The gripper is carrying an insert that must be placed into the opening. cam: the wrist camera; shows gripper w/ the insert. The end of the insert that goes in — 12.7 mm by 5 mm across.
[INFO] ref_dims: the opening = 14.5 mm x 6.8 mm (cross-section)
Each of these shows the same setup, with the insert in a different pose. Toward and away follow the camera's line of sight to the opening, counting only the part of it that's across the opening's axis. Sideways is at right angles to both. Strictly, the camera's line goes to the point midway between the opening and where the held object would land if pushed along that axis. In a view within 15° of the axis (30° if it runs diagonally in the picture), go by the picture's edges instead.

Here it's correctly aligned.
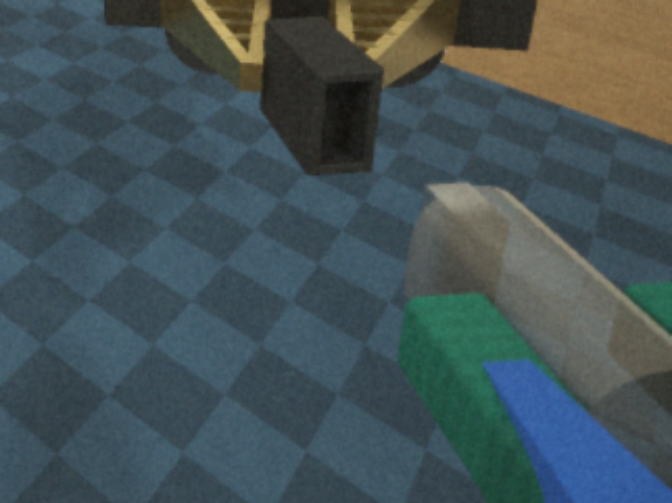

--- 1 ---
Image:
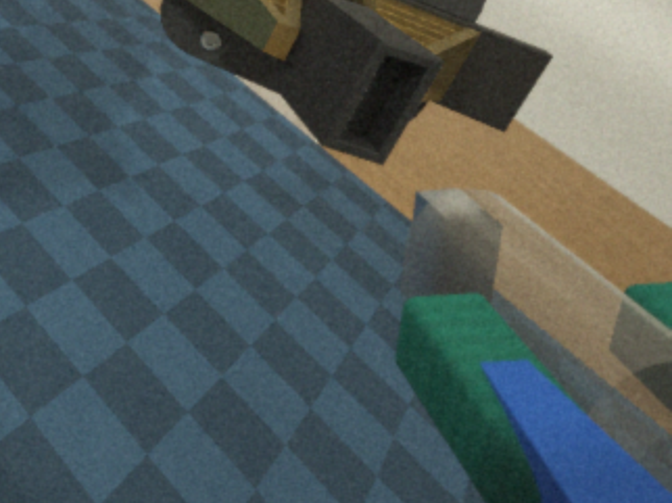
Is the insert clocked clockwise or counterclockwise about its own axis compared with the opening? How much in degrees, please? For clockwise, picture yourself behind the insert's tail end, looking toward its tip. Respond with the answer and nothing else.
23° counterclockwise

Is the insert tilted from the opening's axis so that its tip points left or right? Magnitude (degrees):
3° left

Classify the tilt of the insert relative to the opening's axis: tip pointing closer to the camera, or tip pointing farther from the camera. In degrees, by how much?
1° farther

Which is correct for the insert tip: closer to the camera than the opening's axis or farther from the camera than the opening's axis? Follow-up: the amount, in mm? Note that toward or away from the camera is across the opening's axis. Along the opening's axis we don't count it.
3 mm farther

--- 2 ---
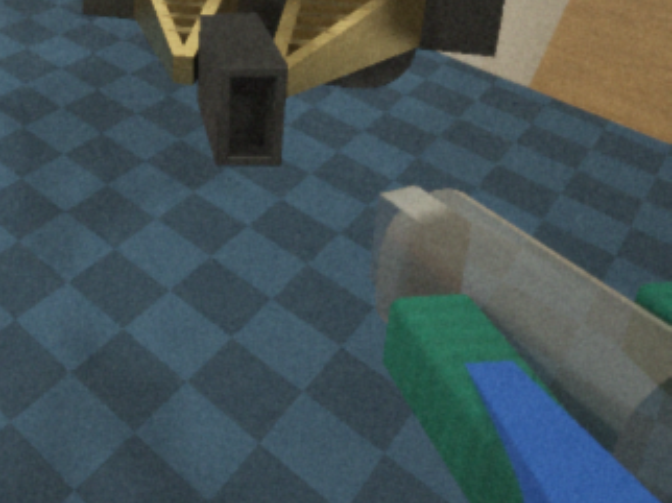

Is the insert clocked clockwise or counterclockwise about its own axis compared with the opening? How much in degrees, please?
0°

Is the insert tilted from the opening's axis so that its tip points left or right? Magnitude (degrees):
19° left

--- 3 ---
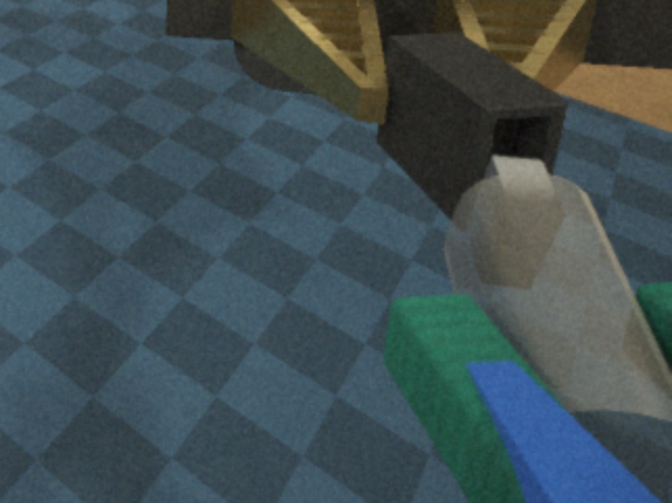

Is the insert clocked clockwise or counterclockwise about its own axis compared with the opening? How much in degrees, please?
0°

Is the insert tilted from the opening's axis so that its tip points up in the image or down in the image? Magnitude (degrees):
22° up

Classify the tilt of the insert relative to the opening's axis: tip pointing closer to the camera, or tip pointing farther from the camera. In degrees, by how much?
2° farther

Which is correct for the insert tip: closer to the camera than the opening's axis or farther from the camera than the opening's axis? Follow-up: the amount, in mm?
3 mm closer

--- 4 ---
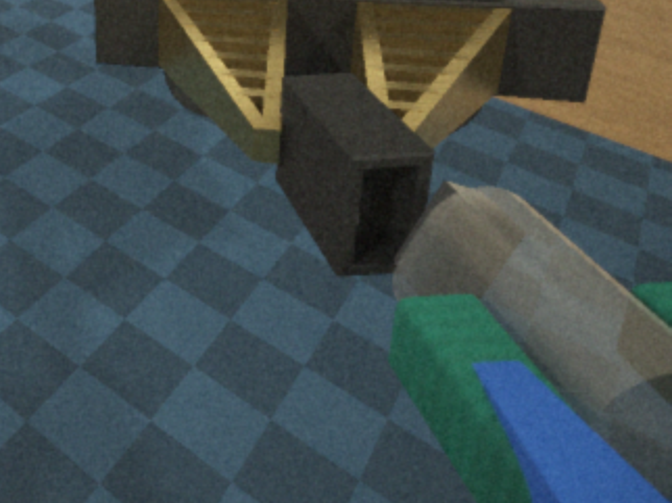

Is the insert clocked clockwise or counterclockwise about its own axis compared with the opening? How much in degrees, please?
23° clockwise

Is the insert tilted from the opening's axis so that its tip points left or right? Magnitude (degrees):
0°

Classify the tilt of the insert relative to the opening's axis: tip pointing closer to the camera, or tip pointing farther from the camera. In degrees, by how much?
0°

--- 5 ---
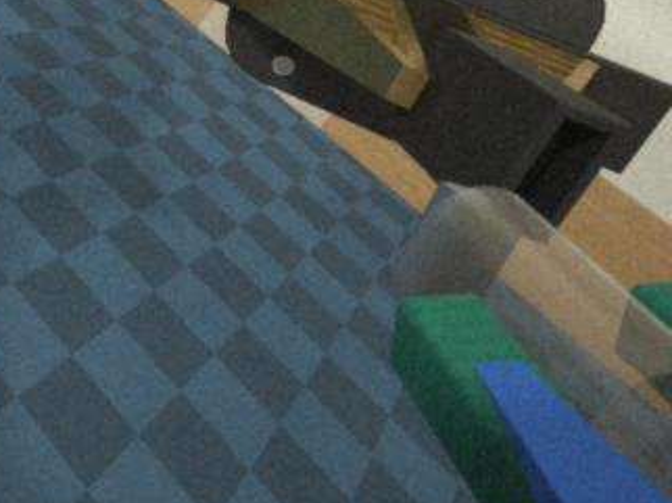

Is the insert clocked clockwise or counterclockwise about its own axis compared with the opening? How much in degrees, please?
3° counterclockwise

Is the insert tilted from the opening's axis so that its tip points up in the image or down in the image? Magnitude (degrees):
0°

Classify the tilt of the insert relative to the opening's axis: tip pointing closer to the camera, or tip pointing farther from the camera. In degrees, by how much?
1° farther

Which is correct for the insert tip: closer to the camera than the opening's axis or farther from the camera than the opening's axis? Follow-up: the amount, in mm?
6 mm closer

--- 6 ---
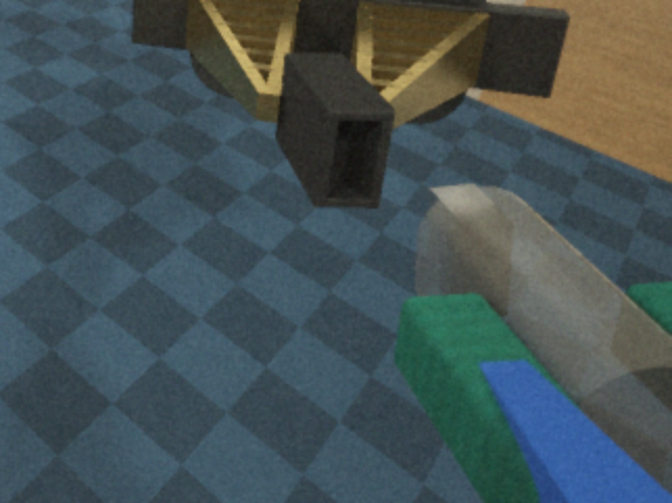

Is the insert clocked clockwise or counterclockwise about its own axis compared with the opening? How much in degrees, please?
8° counterclockwise

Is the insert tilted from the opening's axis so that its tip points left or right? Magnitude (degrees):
1° left

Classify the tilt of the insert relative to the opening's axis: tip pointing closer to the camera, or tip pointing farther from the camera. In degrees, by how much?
0°

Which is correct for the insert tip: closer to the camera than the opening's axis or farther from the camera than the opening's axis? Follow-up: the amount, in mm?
6 mm closer
